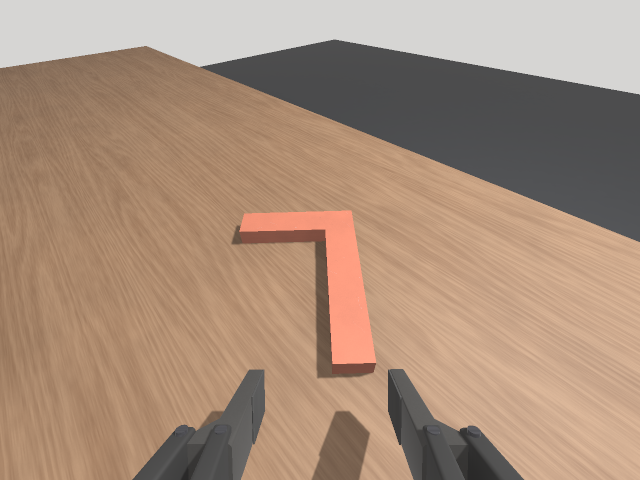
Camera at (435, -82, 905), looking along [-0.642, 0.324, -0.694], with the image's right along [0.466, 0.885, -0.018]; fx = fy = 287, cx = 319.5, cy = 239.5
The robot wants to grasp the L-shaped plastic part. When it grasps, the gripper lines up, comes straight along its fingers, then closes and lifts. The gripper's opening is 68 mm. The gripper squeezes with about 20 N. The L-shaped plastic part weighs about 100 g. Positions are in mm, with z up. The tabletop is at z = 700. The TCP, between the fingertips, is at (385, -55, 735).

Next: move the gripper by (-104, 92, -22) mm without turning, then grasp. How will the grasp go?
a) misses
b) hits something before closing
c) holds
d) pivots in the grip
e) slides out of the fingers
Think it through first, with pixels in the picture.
Open fingertips: (322, 244) and (395, 244)
Their height above the table: 13 mm
Way in: clear.
The fingers overlap it by 19 mm from their tips.
Width at the pads: 28 mm
Once gripped, the pads press on it head-on.
Weight: about 100 g
Center of mass: (320, 256)
The pads can hold that.
Answer: c

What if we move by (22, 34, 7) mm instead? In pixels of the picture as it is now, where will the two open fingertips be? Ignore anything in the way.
(338, 392) and (469, 392)

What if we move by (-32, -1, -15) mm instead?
(249, 354) and (352, 353)

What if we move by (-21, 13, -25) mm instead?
(278, 364) and (378, 364)

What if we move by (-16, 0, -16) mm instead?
(259, 374) and (368, 374)
